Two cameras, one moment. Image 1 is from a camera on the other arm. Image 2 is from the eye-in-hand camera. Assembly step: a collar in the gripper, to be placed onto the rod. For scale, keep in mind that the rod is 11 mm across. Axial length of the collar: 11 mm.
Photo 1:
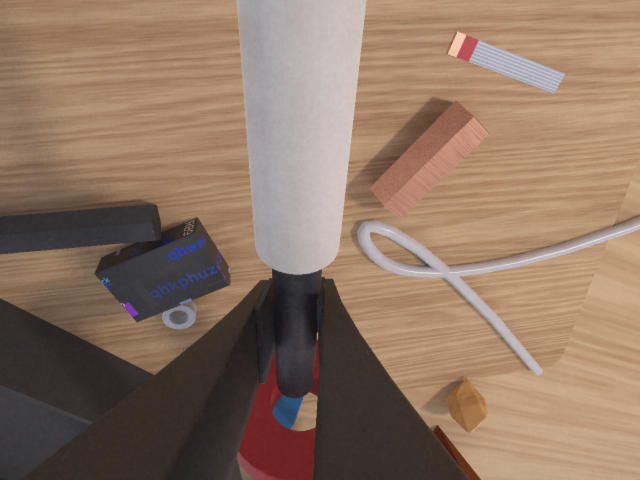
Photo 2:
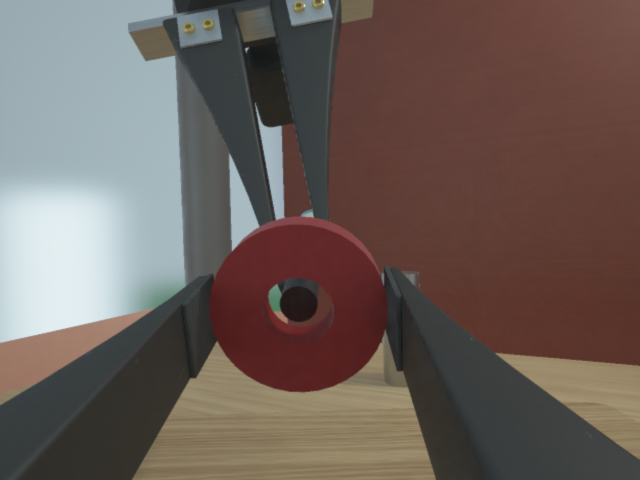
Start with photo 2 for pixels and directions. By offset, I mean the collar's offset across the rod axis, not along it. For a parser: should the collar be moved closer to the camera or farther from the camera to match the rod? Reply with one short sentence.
It should be moved farther from the camera.
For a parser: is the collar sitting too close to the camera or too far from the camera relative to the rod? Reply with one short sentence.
It is too close to the camera.
